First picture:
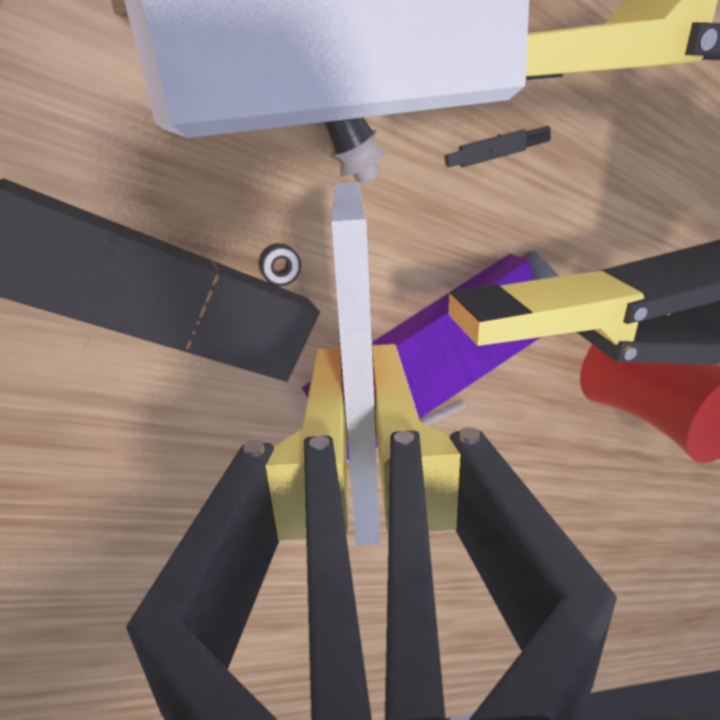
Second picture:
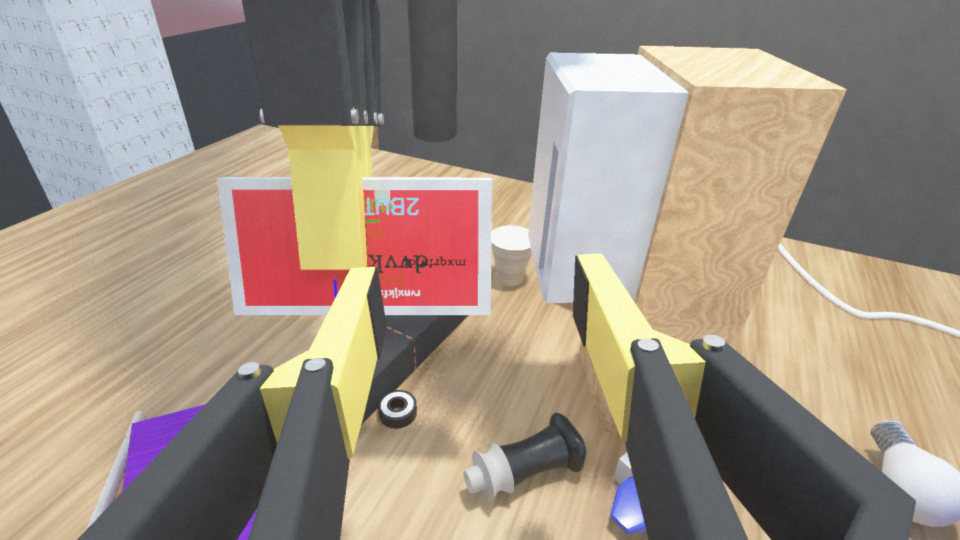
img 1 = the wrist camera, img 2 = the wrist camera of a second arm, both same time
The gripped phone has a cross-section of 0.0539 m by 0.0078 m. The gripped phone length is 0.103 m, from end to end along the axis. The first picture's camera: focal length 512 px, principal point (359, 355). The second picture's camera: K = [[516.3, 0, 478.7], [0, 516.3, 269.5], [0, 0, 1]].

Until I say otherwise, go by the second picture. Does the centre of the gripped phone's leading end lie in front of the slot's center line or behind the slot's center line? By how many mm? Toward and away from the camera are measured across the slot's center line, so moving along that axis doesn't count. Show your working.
The second picture: tip at (490, 247), slot at (547, 216)
The first picture: tip at (347, 198), slot at (343, 111)
Let g be the gap along the axis, d the offset away from the second picture's camera, and s the offset downward in the second picture
s ≈ 12.4 mm
In the second picture it looks 21.9 mm out along the axis: 0.98 g + 0.19 d - 0.01 s = 21.9
In the first picture it looks -1.2 mm across the axis (right is positive): -0.98 d + 0.19 s = -1.2
Solving: g = 21.8 mm, d = 3.6 mm
=> 3.6 mm behind
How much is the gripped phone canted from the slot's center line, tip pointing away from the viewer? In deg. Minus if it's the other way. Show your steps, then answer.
If it were straight, the gripped phone would be seen about 85° from end-on
It's seen about 88° from end-on
Its tail end leans 88 - 85 = 3° away from the viewer, so its tip points toward the viewer
=> -3
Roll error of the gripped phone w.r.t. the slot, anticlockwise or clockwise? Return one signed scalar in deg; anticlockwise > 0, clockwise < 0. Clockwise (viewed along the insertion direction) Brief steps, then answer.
Across its tip, its midline runs from (490, 311) to (491, 178)
Matched to the slot, that would run from (489, 301) to (492, 185)
So it's rolled about 20° anticlockwise
=> 20
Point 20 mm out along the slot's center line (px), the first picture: (352, 199)
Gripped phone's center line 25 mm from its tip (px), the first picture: (352, 285)
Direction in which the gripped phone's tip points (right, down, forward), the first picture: [-0.05, -0.89, -0.46]
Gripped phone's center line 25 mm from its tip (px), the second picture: (427, 247)
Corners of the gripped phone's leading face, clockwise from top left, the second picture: (491, 177), (492, 179), (490, 315), (489, 308)
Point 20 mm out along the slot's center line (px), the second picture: (496, 215)
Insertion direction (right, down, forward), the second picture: [1.00, 0.00, 0.06]
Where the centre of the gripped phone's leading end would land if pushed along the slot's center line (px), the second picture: (545, 247)
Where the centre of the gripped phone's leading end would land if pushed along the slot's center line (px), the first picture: (338, 110)
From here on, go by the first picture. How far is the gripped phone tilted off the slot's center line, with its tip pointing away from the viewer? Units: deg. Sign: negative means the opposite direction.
-1
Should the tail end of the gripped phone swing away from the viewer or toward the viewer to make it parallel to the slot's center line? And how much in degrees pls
1° toward
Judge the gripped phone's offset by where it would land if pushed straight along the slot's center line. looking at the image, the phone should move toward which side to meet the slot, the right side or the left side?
the right side
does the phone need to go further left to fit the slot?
no
